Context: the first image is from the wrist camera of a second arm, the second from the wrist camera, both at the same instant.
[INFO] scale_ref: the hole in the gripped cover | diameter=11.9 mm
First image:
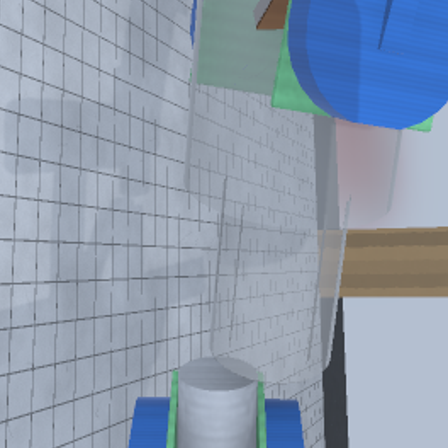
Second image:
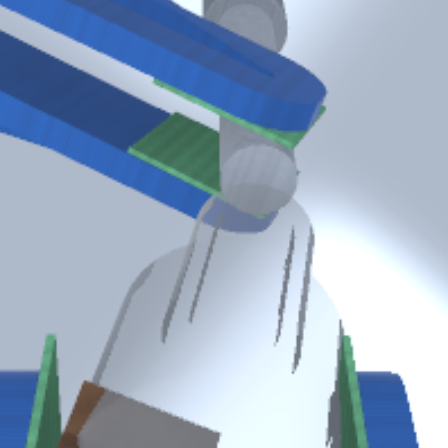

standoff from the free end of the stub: 2.8 mm
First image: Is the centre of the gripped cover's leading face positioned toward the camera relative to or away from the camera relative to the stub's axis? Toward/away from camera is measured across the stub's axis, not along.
away
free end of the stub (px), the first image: (218, 372)
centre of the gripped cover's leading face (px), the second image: (254, 235)
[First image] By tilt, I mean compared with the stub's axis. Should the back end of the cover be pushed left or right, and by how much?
Left, 4°
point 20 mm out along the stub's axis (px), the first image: (220, 235)
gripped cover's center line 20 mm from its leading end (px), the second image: (236, 317)
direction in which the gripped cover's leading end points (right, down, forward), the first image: [-0.09, 0.97, 0.24]
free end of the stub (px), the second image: (259, 180)
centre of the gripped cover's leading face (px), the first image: (269, 349)
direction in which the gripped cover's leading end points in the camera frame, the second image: [0.14, -0.29, 0.95]
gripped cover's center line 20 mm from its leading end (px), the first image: (283, 221)
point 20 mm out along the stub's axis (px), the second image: (265, 253)
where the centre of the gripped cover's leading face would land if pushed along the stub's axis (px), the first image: (268, 368)
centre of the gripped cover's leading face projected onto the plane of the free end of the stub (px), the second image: (253, 226)
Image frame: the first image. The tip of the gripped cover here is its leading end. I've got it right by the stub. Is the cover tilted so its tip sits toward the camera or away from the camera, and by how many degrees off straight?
Tip away from the camera, 8°
